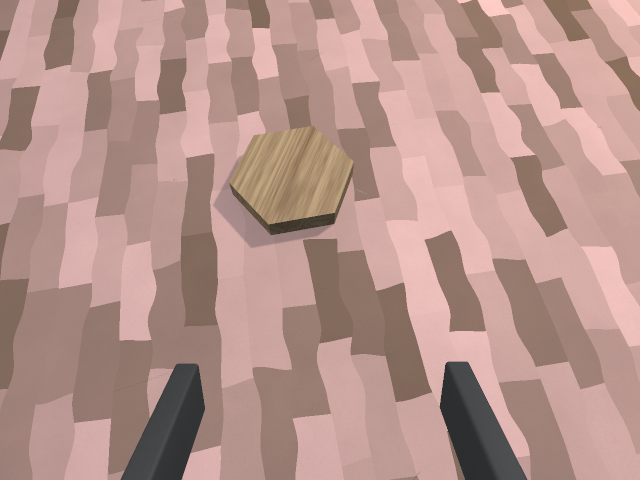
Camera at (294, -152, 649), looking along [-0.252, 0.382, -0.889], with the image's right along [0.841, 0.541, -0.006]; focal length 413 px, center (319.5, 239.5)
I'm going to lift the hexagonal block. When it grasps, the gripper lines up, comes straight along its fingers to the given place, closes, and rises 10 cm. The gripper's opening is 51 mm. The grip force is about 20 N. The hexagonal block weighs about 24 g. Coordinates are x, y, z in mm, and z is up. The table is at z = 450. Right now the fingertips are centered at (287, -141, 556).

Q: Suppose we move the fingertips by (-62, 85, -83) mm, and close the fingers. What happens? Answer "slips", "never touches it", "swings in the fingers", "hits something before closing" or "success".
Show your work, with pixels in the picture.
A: Open fingertips: (260, 192) and (360, 191)
Their height above the table: 23 mm
Way in: clear.
Between the pads: nothing. They close 8 mm to the side of it.
Answer: never touches it

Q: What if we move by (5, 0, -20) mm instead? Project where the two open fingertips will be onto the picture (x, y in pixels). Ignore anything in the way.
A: (240, 409) and (440, 407)

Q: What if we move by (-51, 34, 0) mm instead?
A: (141, 171) and (325, 169)
